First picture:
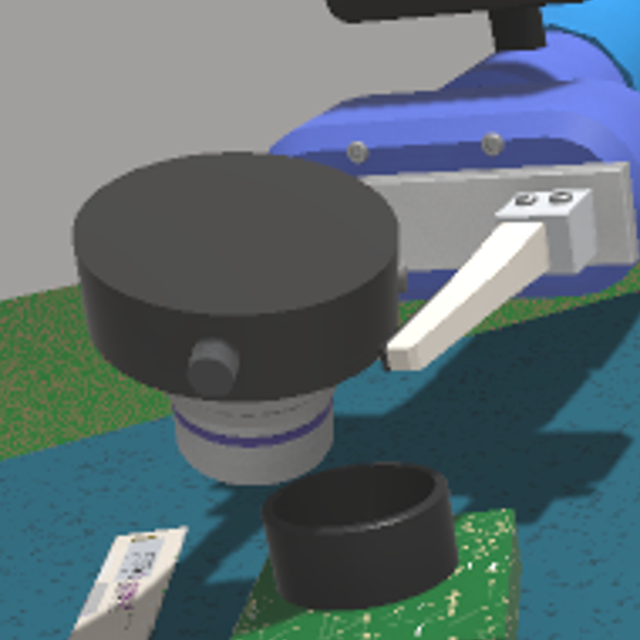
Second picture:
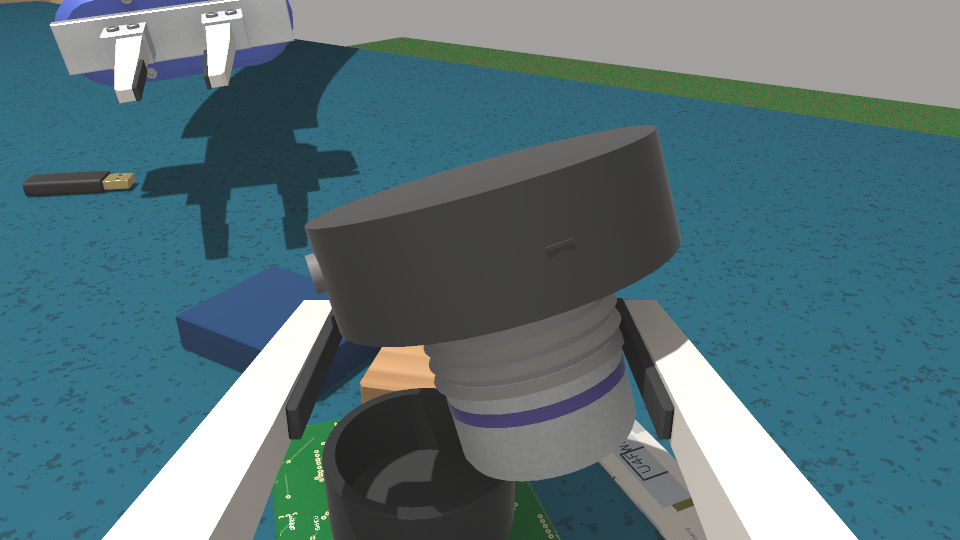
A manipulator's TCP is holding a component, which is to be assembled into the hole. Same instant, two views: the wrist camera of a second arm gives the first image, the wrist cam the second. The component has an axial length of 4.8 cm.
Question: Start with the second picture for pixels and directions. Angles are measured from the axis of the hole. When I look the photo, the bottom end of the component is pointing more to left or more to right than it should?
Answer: right

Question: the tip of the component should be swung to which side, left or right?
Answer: left

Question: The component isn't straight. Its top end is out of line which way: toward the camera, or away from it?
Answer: away

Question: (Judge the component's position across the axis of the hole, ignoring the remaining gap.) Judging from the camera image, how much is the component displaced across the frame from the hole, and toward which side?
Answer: 24.1 mm toward the right

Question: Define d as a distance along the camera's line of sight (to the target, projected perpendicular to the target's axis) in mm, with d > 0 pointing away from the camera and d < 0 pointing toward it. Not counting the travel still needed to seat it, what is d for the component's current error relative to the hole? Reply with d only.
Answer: -7.1

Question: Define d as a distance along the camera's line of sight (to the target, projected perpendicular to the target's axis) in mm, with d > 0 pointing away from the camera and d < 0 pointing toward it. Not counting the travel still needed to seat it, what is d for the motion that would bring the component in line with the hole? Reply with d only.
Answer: 7.1

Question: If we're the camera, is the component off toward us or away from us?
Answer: toward us
